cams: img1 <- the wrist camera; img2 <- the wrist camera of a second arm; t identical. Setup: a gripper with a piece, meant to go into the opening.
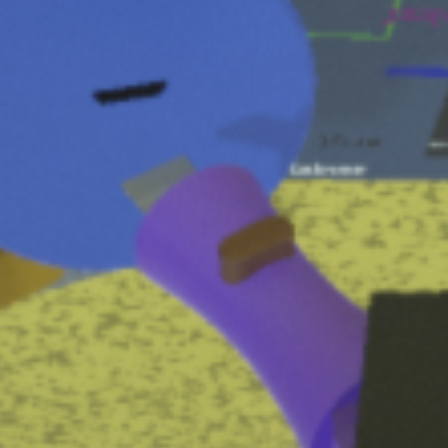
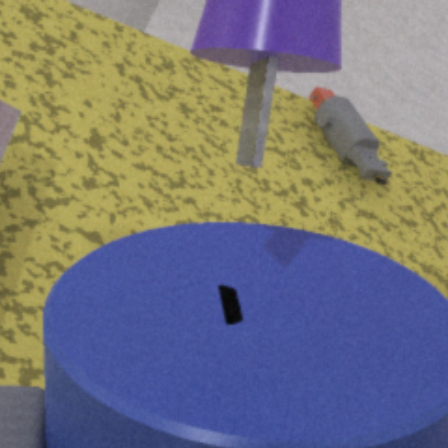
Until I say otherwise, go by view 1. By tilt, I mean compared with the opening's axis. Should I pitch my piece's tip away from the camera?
Yes.
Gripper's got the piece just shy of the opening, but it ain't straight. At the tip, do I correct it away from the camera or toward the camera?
Away
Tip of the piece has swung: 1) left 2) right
1
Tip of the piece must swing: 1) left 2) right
2
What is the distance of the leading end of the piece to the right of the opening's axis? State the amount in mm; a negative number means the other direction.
0.0
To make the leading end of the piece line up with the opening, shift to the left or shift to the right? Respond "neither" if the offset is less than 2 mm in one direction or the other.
neither
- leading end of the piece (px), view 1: [152, 173]
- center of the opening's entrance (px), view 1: [130, 93]
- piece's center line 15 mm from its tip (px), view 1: [255, 285]
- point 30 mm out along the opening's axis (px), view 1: [194, 324]
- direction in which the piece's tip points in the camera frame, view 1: [-0.62, -0.48, 0.63]
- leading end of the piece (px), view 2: [248, 166]
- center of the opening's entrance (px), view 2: [230, 304]
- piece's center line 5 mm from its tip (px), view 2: [259, 94]
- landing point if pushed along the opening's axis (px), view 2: [230, 304]
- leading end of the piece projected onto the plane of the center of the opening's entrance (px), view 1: [130, 93]
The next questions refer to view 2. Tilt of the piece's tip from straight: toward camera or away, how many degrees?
Toward, 21°
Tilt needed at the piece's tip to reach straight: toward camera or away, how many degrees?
Away, 21°
